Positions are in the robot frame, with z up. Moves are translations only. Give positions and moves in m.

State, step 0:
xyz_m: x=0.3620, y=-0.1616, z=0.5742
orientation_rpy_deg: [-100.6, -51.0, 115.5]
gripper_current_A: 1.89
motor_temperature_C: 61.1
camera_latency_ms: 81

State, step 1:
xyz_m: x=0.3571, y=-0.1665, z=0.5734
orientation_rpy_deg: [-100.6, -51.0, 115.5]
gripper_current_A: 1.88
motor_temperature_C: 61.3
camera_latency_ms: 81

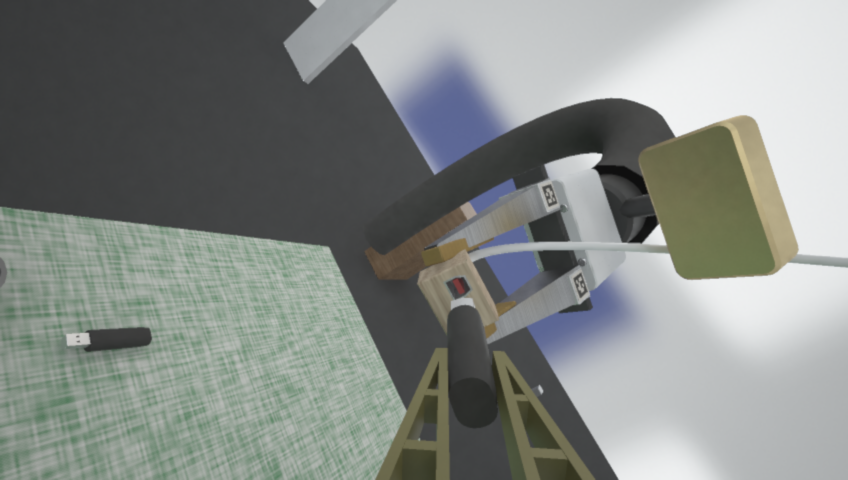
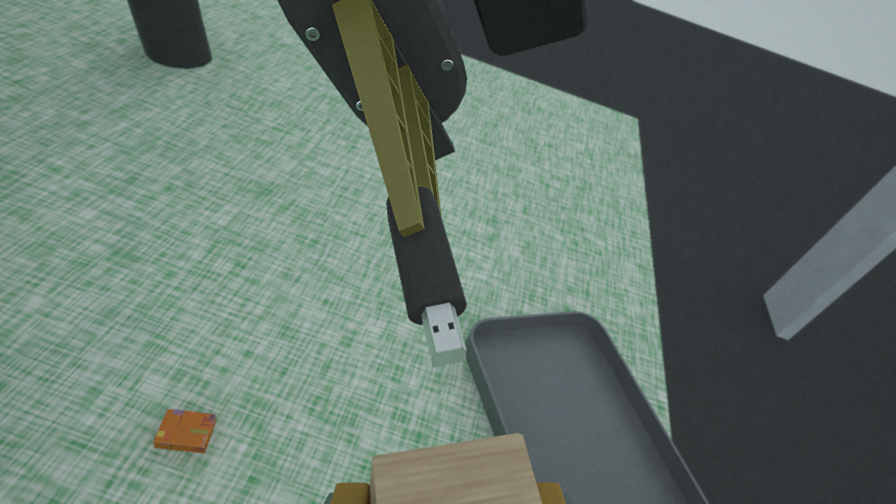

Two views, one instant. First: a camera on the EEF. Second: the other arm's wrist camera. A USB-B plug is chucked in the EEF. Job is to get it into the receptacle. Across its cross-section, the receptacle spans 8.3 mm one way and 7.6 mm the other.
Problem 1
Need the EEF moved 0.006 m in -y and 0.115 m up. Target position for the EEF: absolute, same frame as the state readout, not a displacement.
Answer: x=0.3571, y=-0.1725, z=0.6884
